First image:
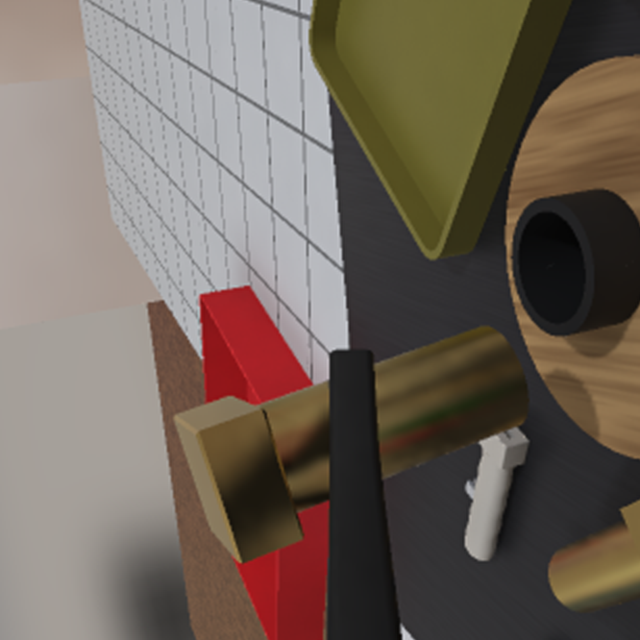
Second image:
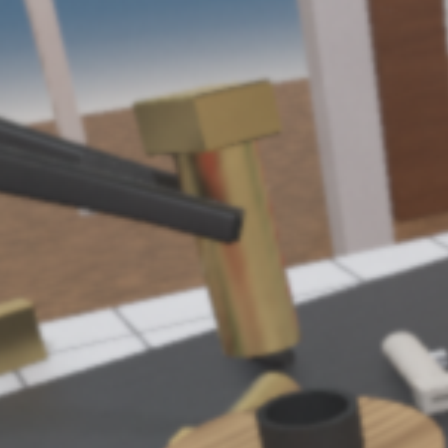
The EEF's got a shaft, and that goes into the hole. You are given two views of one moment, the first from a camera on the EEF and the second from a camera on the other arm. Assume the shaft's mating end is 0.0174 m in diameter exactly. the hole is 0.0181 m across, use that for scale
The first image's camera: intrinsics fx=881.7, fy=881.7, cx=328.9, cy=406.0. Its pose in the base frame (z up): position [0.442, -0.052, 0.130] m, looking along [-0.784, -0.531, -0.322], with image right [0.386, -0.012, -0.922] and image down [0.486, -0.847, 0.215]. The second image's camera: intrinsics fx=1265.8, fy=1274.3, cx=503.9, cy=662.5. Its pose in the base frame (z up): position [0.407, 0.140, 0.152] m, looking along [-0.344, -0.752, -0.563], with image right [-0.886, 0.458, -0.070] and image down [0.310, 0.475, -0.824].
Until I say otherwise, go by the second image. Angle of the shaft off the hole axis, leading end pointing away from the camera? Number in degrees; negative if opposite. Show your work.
If it were straight, the shaft would be seen about 71° from end-on
It's seen about 77° from end-on
Its back end leans 77 - 71 = 6° farther from the camera, so its leading end points closer to the camera
Answer: -6
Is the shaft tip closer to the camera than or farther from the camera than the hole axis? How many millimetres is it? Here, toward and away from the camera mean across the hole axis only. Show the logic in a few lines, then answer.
The second image: leading end at (262, 344), hole at (307, 408)
The first image: leading end at (497, 376), hole at (550, 268)
Let g be the gap along the axis, d the offset away from the second image's camera, and s the offset to the right in the second image
s ≈ -7.1 mm
In the second image it looks 14.6 mm out along the axis: 0.93 g + 0.38 d + 0.01 s = 14.6
In the first image it looks 15.7 mm across the axis (down is positive): 0.73 d - 0.68 s = 15.7
Solving: g = 9.7 mm, d = 14.9 mm
Answer: Farther, 14.9 mm
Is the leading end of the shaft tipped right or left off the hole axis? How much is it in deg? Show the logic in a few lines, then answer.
Leading end at (262, 344)
50 mm back along its center line: (202, 95)
If it were straight, that would be at (216, 97)
The difference has a component of 14.4 px left
At about 5.13 px/mm, that's 14.4 / 5.13 = 2.8 mm
Its back end leans asin(2.8 / 50) = 3° that way, so its leading end points right
Answer: Right, 3°
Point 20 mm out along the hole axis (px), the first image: (439, 289)
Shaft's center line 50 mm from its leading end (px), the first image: (210, 483)
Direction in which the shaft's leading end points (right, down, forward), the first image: [0.90, -0.33, 0.28]
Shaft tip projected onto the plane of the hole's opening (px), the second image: (270, 387)
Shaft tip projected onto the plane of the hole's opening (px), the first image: (548, 364)
